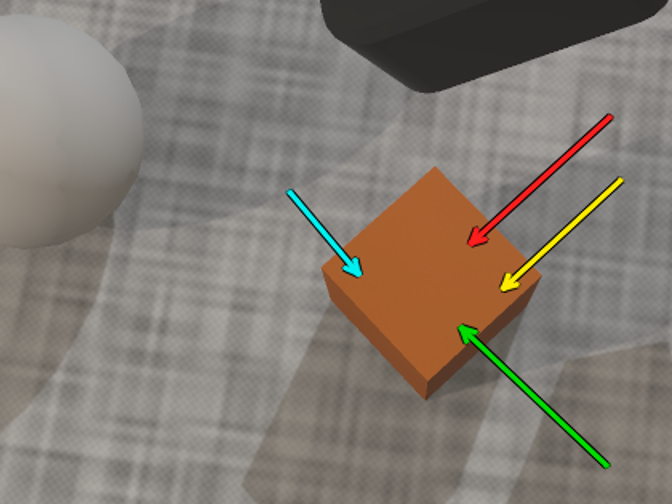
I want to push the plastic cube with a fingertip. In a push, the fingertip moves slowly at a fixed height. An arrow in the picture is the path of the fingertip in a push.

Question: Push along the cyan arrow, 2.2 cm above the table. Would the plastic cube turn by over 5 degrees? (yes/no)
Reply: yes
